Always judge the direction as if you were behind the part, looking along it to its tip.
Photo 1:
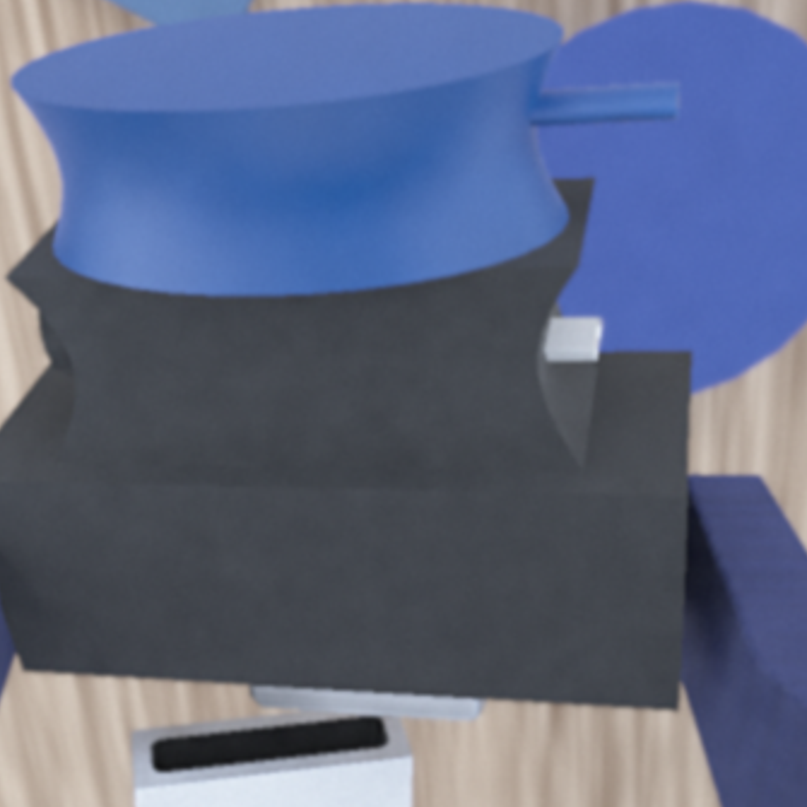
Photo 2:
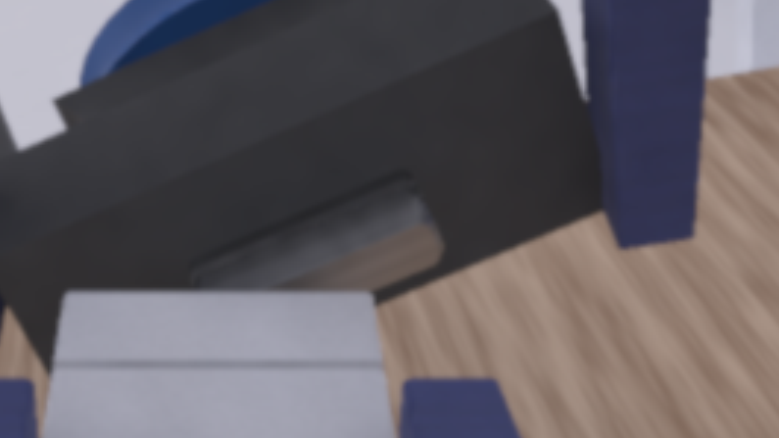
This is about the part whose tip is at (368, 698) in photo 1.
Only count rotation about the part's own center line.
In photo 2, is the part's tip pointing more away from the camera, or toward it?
toward

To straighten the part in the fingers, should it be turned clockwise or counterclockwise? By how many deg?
12 degrees counterclockwise
